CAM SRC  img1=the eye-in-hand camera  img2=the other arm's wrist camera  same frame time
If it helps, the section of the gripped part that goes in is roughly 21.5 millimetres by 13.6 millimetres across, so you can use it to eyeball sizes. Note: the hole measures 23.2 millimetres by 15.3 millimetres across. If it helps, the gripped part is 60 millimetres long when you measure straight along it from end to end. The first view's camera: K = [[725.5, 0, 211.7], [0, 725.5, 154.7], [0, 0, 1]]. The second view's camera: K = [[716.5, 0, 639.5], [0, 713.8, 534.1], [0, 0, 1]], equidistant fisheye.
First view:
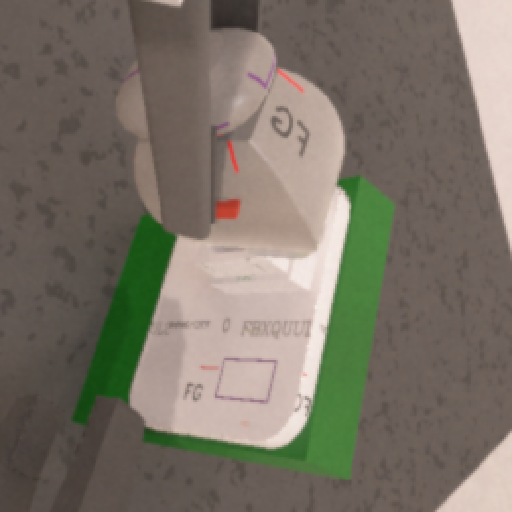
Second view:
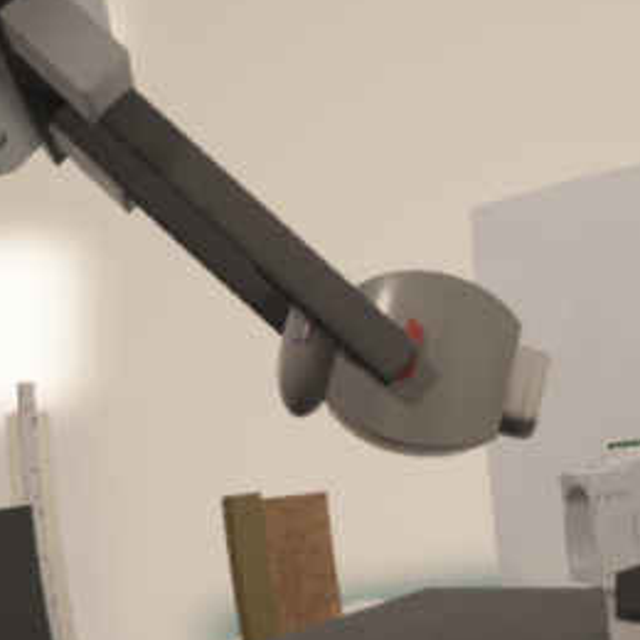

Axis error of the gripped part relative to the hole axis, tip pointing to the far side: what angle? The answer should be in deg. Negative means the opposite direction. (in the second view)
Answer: -8.3
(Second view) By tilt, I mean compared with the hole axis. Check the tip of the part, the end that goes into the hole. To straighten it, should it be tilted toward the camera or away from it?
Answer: Away from it
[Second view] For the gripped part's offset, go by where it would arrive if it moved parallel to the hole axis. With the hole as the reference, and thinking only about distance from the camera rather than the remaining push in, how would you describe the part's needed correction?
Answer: Further from the camera
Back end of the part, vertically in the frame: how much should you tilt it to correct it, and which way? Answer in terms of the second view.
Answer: 17.6°, down
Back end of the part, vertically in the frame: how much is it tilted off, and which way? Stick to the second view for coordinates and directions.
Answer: 17.6°, up
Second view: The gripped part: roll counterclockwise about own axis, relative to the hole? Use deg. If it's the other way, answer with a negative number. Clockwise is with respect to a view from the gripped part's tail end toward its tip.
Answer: 0.9
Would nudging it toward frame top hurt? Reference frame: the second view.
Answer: Yes
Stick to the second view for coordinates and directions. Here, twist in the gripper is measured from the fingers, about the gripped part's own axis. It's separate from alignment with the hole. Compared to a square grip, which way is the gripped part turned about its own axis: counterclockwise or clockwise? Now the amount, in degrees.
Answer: 0.3 degrees clockwise
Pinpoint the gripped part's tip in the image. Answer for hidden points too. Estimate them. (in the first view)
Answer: (284, 235)
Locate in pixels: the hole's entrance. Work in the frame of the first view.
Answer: (236, 228)
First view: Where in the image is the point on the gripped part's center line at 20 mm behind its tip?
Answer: (254, 185)
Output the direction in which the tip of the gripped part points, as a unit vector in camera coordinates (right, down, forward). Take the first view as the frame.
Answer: [0.40, 0.64, 0.66]
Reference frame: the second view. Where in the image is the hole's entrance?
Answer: (580, 528)
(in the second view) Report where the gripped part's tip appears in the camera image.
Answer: (537, 396)
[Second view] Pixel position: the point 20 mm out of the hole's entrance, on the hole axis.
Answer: (508, 539)
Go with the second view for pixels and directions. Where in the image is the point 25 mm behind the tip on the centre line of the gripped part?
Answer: (433, 371)
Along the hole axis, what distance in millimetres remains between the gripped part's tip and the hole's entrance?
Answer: 13.7 mm
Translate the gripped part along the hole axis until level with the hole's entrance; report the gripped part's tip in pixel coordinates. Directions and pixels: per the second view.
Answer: (589, 393)
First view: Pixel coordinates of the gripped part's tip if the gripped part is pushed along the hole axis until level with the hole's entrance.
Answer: (318, 258)
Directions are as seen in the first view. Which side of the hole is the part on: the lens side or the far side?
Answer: the lens side
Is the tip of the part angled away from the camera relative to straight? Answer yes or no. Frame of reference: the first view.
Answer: yes
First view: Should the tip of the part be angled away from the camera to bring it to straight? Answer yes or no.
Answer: no
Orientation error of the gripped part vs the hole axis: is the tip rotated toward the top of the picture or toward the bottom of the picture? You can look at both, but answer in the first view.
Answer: down
